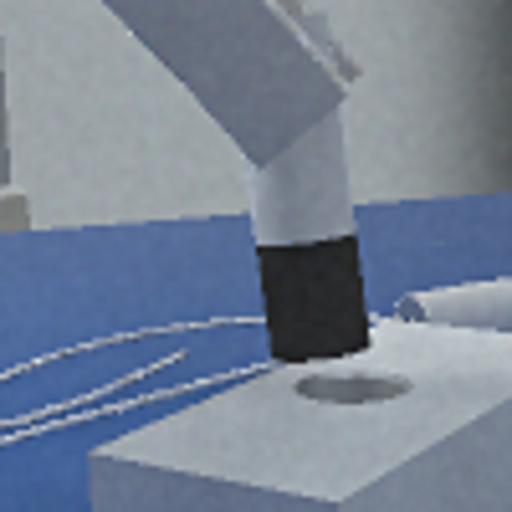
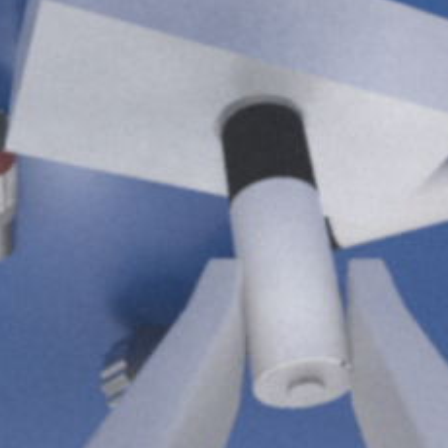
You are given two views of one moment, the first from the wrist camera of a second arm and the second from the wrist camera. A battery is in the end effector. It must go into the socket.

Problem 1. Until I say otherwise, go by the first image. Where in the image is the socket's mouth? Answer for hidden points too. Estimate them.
(353, 386)

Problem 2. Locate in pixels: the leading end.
(321, 352)

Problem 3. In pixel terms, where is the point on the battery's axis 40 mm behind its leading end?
(295, 162)

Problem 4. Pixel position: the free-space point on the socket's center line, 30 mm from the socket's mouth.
(347, 244)

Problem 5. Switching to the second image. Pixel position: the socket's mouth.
(261, 127)

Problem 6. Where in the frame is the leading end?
(262, 133)

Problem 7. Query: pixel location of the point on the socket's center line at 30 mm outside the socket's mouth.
(268, 225)

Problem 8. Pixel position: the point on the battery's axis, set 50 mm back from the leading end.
(291, 301)

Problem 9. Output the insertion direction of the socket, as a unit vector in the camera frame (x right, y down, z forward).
[-0.07, -0.88, 0.46]

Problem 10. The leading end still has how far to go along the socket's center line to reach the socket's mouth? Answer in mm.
7 mm

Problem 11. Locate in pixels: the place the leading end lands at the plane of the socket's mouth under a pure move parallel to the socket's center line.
(261, 110)

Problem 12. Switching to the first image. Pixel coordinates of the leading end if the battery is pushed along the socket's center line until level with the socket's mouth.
(322, 385)

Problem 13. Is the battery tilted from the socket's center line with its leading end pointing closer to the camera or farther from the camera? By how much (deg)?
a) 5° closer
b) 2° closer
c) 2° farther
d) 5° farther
a

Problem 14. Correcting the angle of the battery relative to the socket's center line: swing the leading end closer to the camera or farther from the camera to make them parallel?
Farther

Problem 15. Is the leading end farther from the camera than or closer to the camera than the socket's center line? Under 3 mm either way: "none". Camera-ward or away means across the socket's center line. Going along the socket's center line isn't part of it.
none

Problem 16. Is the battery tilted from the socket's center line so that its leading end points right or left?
Right

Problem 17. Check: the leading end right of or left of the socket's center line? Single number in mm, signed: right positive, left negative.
-6
